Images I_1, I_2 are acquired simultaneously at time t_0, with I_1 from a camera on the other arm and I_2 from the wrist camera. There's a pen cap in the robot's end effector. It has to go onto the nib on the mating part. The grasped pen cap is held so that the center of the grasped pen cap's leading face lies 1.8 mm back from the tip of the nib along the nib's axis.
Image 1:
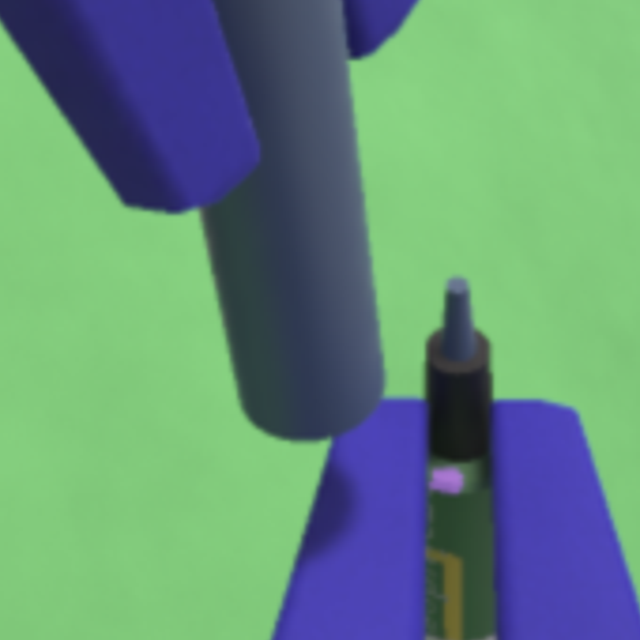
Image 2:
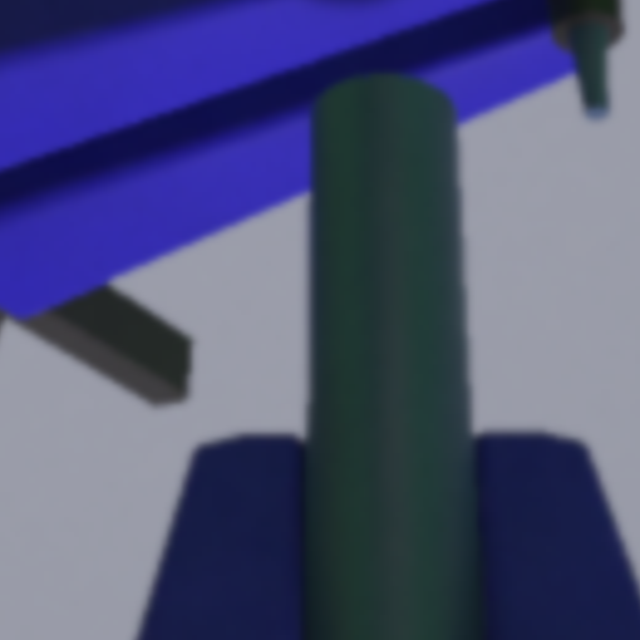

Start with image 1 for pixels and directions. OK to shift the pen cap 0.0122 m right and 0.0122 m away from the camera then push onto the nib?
No. Swing the pen cap's back end 2.5° right, pivoting on its leading end. Then make that move, and guide it straight on.
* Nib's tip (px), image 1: (457, 284)
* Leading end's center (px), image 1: (312, 386)
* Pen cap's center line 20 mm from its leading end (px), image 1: (279, 185)
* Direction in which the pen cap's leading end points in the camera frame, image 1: [0.11, 0.81, 0.58]
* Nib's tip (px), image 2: (596, 113)
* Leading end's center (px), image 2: (383, 115)
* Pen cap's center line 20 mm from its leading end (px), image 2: (387, 343)
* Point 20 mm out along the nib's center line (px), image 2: (622, 343)
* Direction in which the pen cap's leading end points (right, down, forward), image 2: [0.04, -0.80, 0.60]
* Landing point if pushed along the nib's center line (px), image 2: (383, 95)
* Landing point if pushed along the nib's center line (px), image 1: (313, 402)
